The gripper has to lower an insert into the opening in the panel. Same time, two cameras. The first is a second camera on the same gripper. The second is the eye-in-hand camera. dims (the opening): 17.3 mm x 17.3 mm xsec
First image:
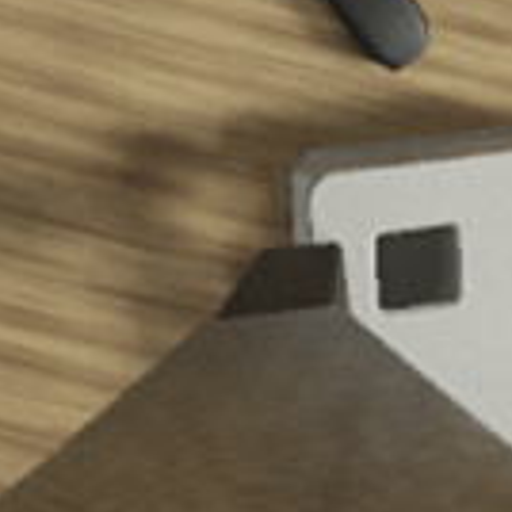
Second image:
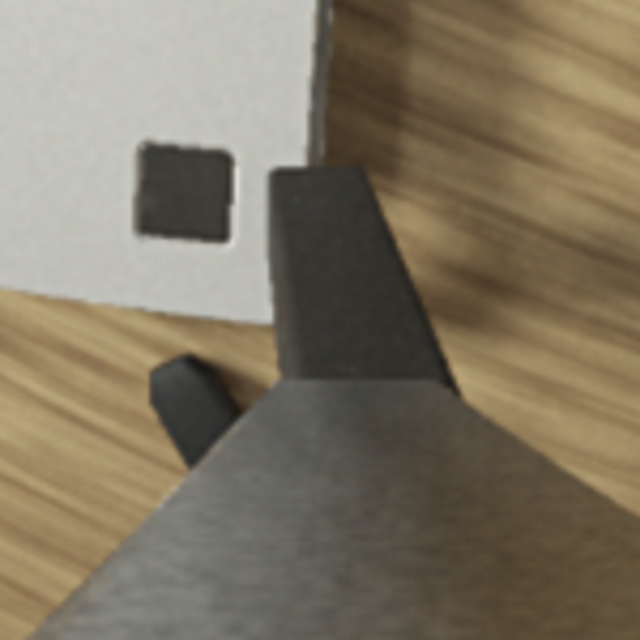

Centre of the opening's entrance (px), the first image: (417, 269)
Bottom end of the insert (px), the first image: (303, 287)
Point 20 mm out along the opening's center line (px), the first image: (447, 301)
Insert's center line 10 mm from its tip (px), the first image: (300, 298)
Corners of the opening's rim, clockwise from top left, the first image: (374, 234), (456, 223), (458, 302), (377, 314)
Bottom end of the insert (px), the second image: (316, 214)
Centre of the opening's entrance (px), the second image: (185, 195)
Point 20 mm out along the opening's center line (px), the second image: (154, 218)
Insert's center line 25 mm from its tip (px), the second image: (330, 272)
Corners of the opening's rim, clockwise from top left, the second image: (140, 143), (235, 152), (230, 248), (136, 237)
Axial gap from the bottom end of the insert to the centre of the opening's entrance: 2.9 mm
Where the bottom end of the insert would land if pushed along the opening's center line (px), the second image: (318, 210)
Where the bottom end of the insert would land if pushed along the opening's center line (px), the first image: (301, 282)
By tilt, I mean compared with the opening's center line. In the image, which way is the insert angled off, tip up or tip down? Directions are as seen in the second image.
Tip up
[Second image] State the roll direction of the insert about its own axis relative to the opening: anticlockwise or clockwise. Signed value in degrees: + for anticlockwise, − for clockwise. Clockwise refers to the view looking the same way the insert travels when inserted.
3
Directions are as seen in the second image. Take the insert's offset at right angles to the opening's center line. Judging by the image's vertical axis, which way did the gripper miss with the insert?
Down
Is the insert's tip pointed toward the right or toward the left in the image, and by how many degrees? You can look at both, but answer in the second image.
Toward the left, 11°
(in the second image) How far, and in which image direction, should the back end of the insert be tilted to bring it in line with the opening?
11° to the left
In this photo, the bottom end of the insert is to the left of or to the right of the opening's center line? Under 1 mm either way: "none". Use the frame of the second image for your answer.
Right
